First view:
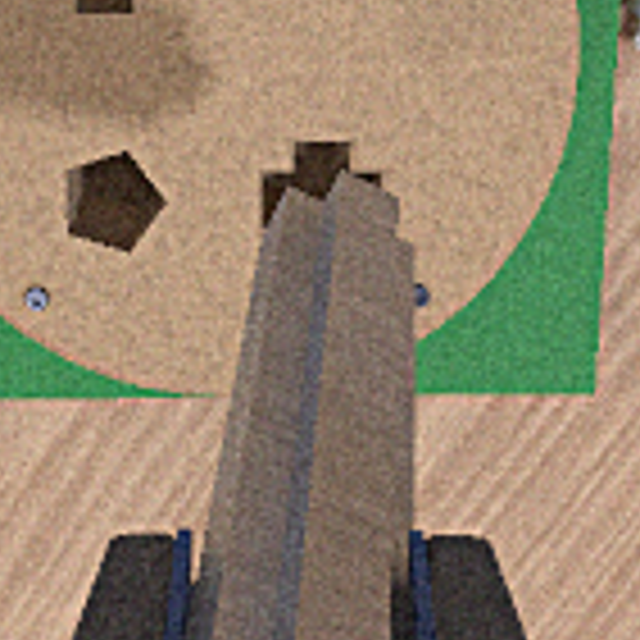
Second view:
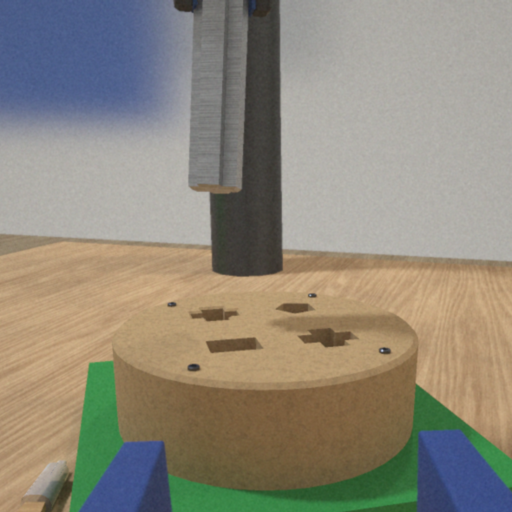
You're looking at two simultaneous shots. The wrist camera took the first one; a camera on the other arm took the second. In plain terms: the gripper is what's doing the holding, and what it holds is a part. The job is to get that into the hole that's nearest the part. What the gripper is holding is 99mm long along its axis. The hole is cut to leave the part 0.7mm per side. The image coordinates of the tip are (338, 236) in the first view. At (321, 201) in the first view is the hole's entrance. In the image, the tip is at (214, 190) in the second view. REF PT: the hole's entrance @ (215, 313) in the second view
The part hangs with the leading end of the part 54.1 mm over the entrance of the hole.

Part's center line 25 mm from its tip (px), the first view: (330, 328)
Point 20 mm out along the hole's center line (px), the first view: (326, 233)
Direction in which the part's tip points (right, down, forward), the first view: [0.07, -0.47, 0.88]
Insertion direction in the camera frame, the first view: [-0.02, -0.30, 0.96]
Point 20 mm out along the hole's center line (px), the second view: (214, 269)
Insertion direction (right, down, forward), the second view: [0.01, 0.96, 0.28]
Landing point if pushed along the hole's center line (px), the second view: (218, 319)
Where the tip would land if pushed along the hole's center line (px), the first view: (323, 147)
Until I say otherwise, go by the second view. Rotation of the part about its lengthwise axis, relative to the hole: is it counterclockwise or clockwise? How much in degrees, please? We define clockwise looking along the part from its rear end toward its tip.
26° clockwise
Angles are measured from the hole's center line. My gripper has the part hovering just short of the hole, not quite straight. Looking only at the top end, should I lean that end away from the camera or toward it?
Toward the camera.
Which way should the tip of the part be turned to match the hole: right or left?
Right
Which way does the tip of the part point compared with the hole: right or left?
Left
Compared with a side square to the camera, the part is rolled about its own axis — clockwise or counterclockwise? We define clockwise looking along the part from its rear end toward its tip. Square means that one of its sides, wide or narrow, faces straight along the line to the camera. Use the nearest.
Clockwise
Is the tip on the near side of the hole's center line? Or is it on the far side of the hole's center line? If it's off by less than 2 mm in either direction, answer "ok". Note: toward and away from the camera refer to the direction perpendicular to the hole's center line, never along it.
Near side
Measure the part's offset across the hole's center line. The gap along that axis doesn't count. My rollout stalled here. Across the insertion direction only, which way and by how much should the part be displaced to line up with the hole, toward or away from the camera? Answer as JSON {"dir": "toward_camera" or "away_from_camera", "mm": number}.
{"dir": "away_from_camera", "mm": 10}
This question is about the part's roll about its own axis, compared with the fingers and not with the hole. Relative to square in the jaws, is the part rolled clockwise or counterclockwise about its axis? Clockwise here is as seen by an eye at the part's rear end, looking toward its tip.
Clockwise
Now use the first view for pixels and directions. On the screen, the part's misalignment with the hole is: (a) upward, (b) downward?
(a) upward
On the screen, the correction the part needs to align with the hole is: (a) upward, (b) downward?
(b) downward
